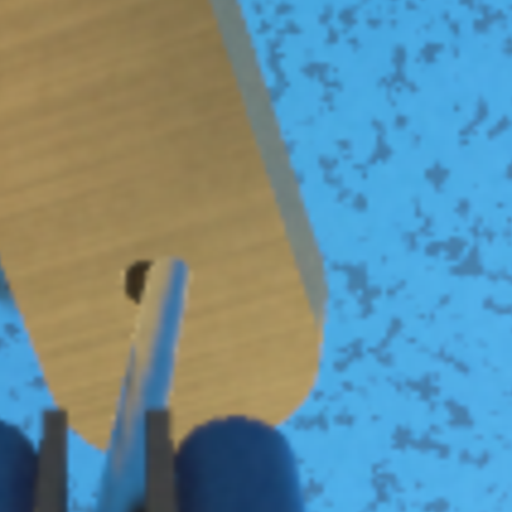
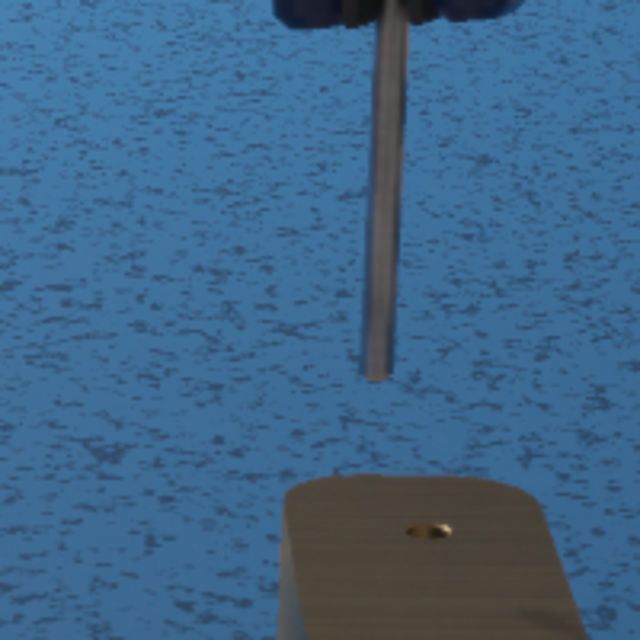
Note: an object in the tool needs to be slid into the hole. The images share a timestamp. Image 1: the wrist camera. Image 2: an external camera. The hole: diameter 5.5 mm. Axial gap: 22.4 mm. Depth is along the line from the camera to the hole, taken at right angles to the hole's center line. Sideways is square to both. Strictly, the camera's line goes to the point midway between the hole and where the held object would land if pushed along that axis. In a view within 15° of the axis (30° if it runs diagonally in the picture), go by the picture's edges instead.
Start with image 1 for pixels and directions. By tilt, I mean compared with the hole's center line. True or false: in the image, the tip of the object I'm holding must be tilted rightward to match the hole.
True
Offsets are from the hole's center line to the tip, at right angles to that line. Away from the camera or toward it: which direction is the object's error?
Toward the camera.
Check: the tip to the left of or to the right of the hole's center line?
right
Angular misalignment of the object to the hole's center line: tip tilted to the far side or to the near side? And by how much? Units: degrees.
near side, 5.9°
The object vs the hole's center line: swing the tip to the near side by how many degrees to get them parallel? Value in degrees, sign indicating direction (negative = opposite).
-5.9
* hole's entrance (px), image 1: (145,284)
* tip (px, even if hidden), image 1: (169,272)
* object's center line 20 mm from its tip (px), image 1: (151,361)
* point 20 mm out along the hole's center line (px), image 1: (120,341)
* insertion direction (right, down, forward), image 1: [0.16, -0.36, 0.92]
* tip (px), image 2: (376,378)
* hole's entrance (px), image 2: (427,530)
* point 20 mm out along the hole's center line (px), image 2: (435,382)
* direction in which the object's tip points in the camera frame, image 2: [-0.05, 0.99, 0.09]
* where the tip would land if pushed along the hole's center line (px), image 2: (367,547)
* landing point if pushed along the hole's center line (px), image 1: (193,215)
